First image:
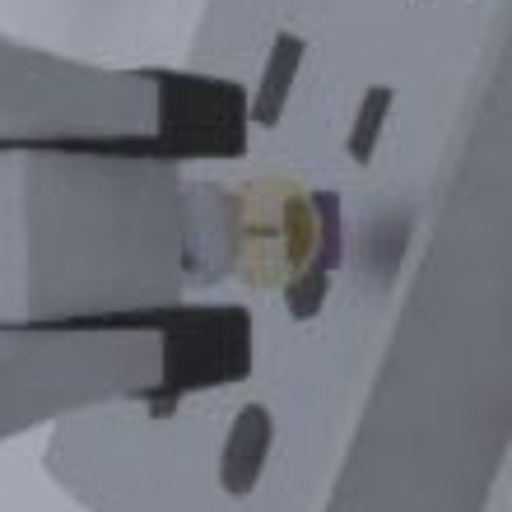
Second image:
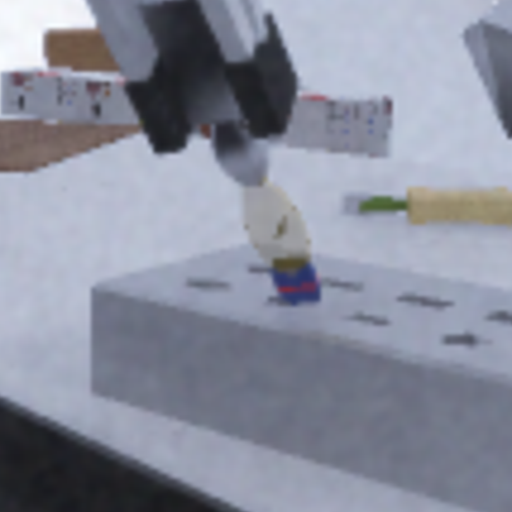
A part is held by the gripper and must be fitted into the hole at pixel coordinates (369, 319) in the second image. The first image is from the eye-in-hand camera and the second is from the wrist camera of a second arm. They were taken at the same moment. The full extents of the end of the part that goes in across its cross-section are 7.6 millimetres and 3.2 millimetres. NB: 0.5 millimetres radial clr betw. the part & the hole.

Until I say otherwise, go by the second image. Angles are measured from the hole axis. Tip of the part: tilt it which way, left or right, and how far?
17.8° to the left
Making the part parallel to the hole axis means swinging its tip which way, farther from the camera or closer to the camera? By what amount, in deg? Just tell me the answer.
Closer, 27.2°
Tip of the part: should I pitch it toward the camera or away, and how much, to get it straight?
Toward, 27.2°
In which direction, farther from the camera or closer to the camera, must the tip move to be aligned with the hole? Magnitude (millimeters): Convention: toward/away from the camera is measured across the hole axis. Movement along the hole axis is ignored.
Closer, 4 mm
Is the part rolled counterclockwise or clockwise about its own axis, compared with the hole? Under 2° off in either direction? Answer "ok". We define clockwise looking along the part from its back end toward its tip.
Counterclockwise
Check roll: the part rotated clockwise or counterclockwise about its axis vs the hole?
Counterclockwise
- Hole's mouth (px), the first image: (368,123)
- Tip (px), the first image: (331,230)
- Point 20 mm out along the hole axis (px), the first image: (213,74)
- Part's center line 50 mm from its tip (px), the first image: (109,234)
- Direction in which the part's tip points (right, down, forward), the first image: [0.32, 0.00, 0.95]
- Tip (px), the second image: (306,300)
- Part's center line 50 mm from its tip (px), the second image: (209,76)
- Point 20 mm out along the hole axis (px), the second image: (371,206)
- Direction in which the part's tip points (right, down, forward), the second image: [0.41, 0.78, 0.48]
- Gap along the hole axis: 2 mm
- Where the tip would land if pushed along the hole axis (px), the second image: (306,311)
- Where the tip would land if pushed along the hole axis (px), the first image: (346,234)
